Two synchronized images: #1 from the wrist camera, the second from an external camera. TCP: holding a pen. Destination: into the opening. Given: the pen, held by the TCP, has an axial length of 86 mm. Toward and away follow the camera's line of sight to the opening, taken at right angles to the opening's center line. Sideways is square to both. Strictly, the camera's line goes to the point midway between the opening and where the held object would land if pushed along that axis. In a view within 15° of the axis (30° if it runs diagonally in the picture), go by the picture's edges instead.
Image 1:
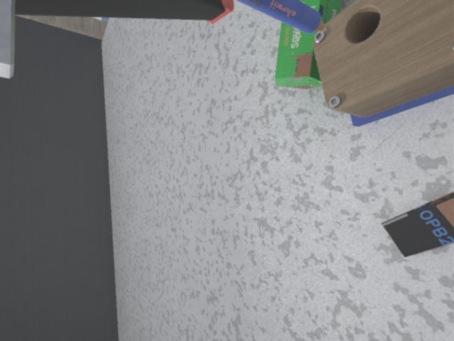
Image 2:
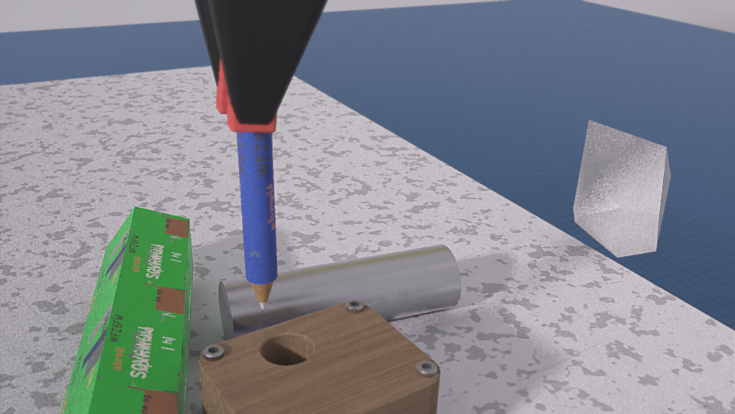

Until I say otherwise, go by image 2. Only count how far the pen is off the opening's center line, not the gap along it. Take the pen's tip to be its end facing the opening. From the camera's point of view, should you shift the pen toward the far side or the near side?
The far side
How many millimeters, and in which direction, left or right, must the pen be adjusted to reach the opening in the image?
6.9 mm, right
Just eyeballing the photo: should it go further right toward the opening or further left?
It should go further right.
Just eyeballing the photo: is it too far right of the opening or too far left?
It's too far left.
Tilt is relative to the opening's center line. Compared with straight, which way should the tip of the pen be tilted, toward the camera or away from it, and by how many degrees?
Toward the camera, 2.6°
